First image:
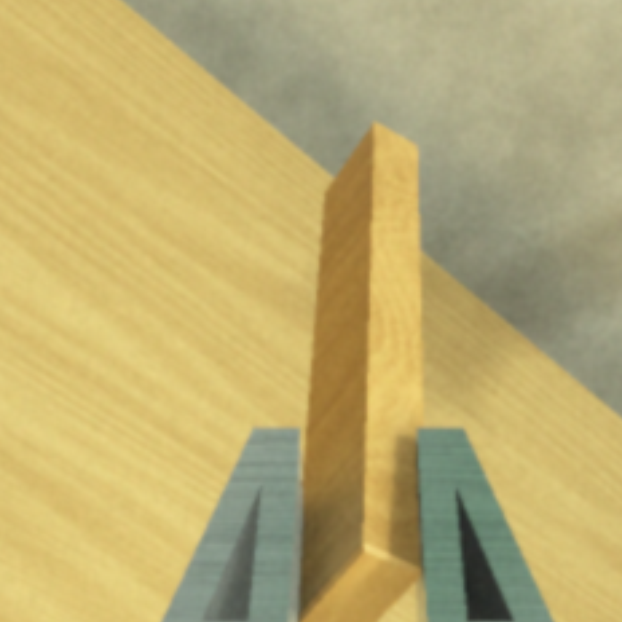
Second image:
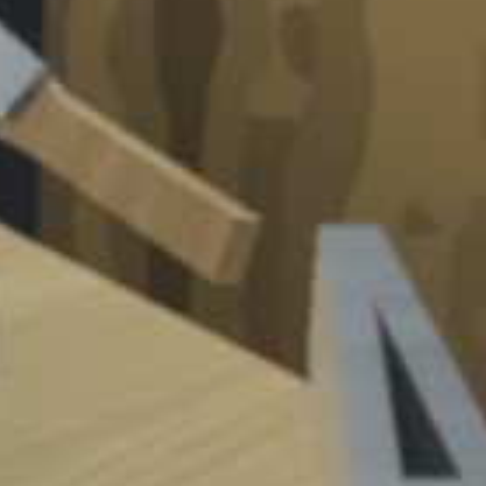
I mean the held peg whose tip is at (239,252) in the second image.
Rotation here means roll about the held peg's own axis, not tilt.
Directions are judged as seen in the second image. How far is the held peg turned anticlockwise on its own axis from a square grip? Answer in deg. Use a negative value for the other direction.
+32
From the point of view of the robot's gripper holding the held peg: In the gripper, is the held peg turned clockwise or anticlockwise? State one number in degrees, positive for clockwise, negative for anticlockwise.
+32
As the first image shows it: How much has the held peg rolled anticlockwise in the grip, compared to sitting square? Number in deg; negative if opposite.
-32
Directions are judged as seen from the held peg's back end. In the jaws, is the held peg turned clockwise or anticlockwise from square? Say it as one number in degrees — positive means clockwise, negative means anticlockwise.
+32
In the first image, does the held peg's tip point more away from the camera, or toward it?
away
